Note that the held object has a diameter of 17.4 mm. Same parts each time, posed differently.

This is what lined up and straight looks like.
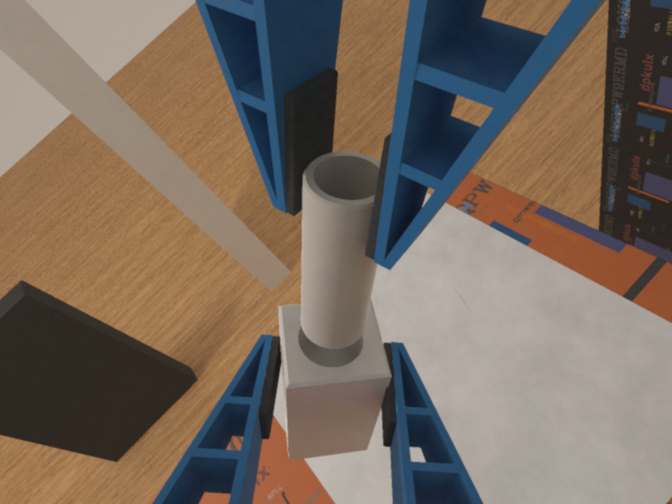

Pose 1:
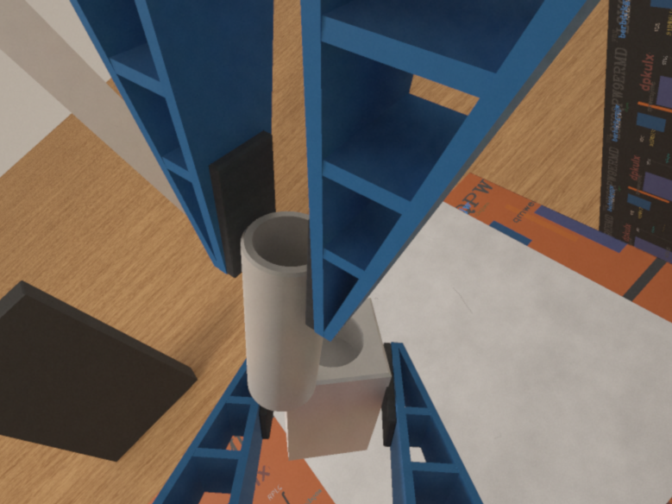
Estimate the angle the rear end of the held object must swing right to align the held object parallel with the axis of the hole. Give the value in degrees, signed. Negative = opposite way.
-2.6
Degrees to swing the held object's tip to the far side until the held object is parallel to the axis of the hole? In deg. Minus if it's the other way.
3.5
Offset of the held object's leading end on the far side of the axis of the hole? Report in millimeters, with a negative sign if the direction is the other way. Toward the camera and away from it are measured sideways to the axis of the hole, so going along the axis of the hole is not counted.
-14.8
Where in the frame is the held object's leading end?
[282, 379]
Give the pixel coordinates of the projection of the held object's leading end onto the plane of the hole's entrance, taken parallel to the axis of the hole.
[282, 385]
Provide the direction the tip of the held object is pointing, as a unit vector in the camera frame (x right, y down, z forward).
[-0.10, 0.71, 0.70]

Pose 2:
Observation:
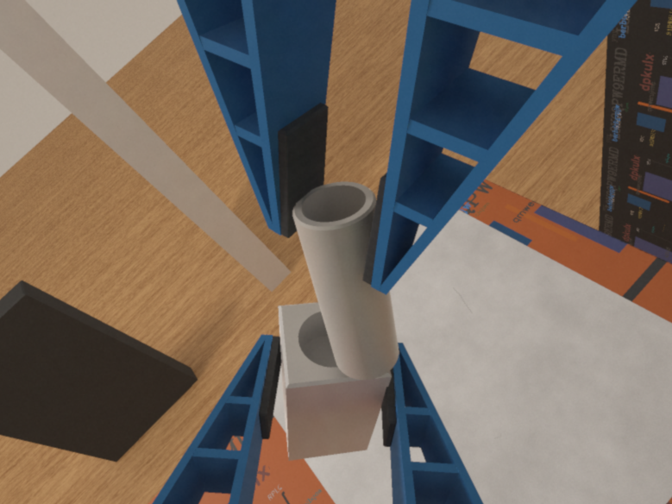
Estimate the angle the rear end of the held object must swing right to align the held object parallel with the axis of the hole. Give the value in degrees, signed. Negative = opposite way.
15.4
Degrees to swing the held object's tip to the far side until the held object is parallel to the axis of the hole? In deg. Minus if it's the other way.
6.6
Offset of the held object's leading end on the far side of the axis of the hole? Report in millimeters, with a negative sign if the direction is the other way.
-4.4
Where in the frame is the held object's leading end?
[366, 352]
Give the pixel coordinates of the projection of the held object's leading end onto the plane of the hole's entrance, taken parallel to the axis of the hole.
[365, 357]
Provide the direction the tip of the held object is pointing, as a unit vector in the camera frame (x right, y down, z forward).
[0.19, 0.76, 0.62]

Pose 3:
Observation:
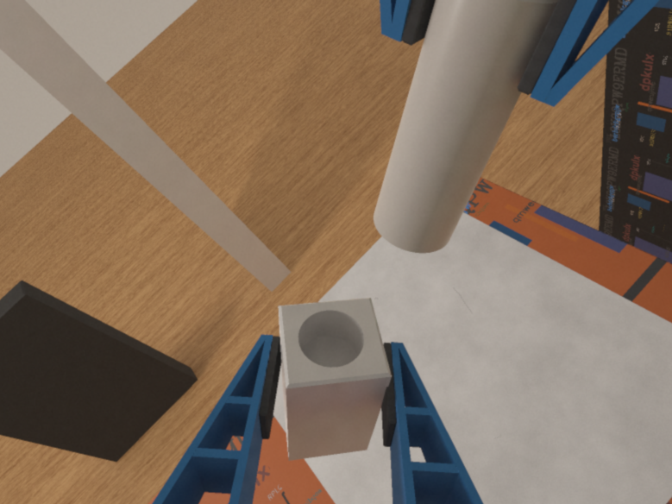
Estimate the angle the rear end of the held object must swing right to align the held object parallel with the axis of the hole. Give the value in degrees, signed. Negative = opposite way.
-4.7
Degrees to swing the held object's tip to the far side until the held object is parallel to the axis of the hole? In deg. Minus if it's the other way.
1.0
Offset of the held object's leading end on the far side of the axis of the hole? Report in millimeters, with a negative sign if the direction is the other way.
6.1
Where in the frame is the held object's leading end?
[412, 223]
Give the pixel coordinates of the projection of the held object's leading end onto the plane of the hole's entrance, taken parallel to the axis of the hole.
[384, 329]
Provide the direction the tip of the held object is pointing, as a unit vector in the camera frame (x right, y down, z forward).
[-0.14, 0.66, 0.74]

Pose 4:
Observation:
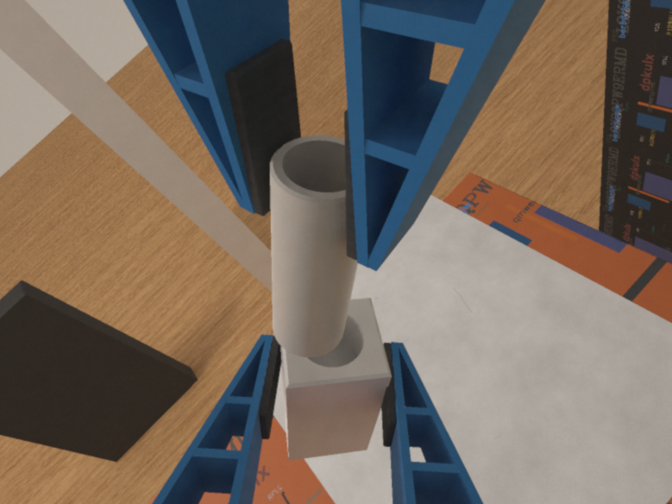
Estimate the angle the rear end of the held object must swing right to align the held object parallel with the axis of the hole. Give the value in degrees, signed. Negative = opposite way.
-1.8
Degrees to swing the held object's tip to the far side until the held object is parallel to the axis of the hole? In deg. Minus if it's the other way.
-1.1
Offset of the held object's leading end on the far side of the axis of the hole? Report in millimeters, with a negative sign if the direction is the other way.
-7.8
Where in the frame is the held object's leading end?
[308, 325]
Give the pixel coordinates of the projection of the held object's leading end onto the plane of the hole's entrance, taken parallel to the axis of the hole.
[307, 360]
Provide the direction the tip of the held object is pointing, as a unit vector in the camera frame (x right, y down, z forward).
[-0.08, 0.65, 0.75]

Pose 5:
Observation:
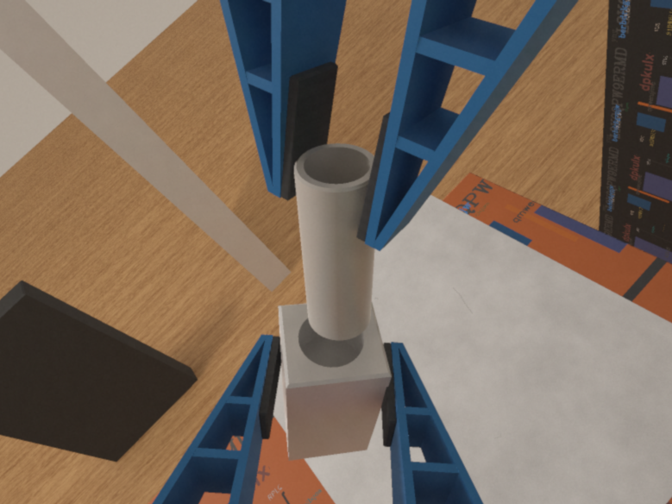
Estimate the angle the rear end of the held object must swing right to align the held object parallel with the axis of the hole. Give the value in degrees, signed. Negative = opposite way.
5.0
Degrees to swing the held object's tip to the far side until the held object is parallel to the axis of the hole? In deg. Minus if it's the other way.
3.0
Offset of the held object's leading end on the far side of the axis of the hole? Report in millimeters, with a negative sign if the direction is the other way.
3.5
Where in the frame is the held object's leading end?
[339, 314]
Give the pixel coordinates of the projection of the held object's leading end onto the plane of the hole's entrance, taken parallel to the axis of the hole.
[337, 327]
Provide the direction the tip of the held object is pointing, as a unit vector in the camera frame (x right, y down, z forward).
[0.03, 0.71, 0.70]

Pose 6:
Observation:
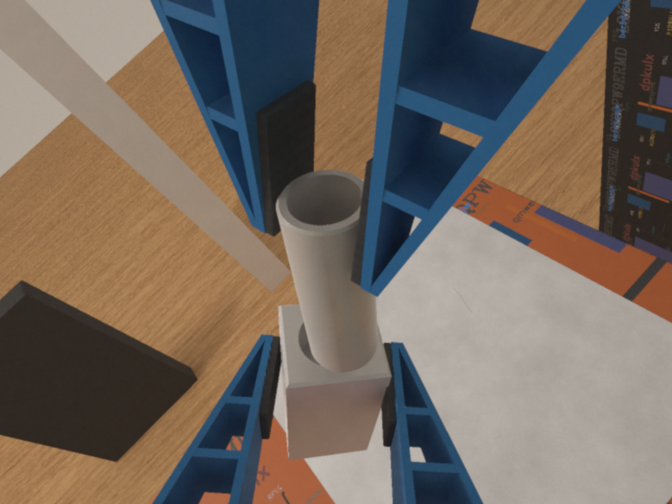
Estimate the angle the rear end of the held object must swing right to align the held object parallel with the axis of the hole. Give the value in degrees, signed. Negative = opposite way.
8.4
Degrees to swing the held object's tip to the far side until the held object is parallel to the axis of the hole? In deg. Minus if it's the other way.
-1.5
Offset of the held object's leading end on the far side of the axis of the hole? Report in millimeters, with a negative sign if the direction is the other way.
-6.7
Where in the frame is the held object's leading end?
[343, 341]
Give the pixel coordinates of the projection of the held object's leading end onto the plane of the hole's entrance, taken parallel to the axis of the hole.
[340, 360]
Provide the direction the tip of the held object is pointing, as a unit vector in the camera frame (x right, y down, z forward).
[0.10, 0.66, 0.75]

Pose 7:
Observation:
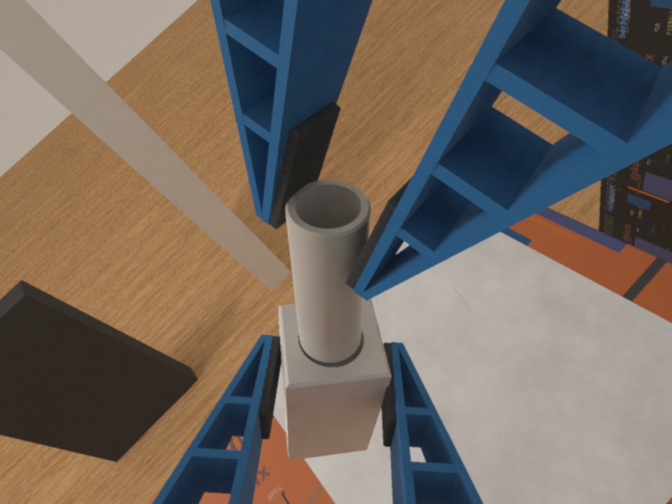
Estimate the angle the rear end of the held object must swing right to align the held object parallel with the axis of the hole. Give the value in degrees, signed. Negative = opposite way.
3.7
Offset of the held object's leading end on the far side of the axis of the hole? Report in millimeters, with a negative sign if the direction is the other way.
0.2
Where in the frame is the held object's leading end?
[330, 334]
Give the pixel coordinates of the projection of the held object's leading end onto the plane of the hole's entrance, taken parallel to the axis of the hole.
[329, 336]
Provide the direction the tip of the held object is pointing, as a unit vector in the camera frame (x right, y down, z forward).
[0.01, 0.67, 0.74]
